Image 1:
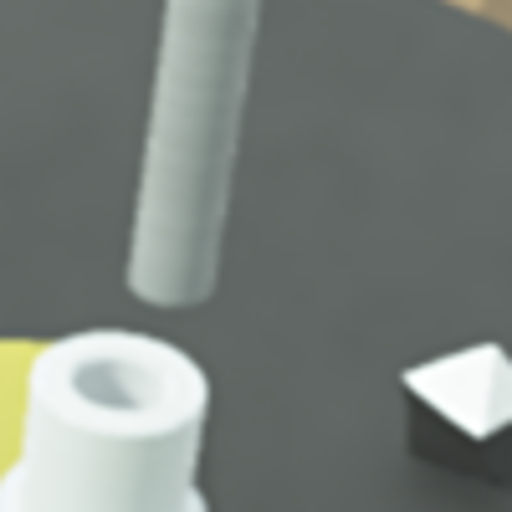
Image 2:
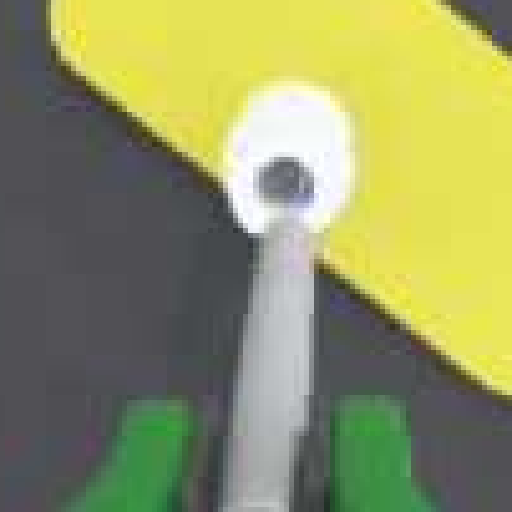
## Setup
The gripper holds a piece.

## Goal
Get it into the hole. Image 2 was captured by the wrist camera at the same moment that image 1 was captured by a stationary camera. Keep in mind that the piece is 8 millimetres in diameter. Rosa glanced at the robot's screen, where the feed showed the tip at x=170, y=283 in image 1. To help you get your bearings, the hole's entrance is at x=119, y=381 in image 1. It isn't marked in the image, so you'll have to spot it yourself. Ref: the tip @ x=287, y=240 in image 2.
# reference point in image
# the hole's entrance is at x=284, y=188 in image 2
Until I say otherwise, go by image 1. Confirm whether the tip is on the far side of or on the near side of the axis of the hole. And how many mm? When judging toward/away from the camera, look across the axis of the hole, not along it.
4.7 mm to the far side
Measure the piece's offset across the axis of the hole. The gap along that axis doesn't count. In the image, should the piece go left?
Yes
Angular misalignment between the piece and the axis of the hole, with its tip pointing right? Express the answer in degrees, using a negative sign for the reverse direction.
0
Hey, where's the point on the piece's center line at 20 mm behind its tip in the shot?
x=198, y=101
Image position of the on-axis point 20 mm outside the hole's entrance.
x=144, y=206
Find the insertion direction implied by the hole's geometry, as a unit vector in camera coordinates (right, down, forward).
[-0.05, 0.77, 0.64]
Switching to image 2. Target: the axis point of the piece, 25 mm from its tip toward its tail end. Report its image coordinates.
x=283, y=286
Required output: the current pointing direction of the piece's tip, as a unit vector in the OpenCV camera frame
[0.00, -0.31, 0.95]
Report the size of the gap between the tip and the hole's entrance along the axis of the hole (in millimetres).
9.0
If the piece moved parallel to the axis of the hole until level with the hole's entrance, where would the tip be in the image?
x=289, y=226
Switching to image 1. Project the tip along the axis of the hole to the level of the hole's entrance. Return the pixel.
x=159, y=359
